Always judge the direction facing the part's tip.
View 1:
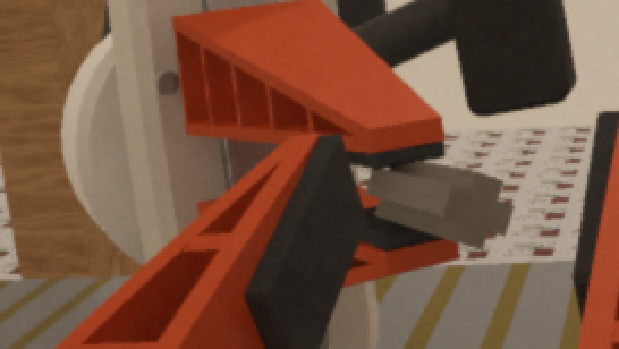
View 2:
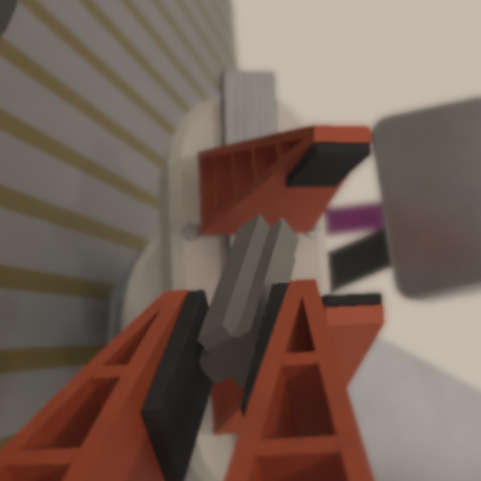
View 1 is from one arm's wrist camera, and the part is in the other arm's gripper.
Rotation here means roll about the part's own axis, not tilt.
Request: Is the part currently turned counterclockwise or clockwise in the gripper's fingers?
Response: Clockwise
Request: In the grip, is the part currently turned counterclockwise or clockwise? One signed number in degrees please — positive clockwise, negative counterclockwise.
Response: +27
